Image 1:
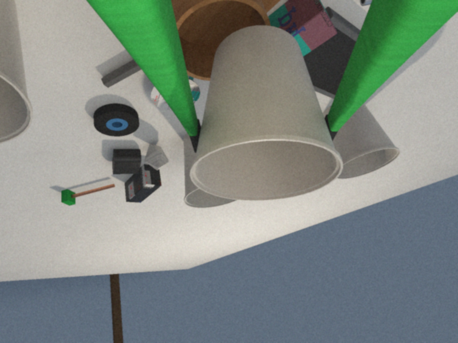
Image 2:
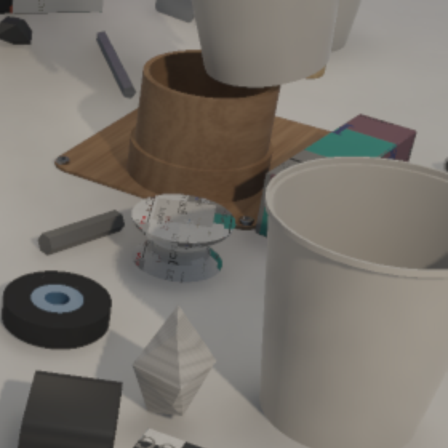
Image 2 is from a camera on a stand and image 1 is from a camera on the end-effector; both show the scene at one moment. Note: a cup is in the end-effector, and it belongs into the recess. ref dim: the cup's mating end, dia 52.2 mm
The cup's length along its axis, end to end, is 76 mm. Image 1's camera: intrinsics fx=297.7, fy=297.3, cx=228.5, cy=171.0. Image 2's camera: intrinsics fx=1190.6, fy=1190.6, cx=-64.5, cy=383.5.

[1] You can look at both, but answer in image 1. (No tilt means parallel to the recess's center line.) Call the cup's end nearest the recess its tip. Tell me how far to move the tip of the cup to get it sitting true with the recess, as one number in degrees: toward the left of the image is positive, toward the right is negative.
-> 11°
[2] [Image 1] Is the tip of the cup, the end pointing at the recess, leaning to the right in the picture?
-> Yes
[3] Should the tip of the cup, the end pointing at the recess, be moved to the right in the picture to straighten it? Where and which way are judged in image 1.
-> No
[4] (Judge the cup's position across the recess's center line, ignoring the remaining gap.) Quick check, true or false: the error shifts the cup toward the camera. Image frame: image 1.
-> False
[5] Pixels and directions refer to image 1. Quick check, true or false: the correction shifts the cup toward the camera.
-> True
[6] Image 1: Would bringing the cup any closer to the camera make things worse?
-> No
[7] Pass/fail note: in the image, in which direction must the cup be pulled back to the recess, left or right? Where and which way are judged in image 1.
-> Left
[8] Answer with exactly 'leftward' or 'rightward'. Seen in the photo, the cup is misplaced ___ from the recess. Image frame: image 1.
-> rightward
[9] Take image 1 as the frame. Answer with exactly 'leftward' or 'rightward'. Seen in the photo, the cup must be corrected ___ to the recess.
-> leftward
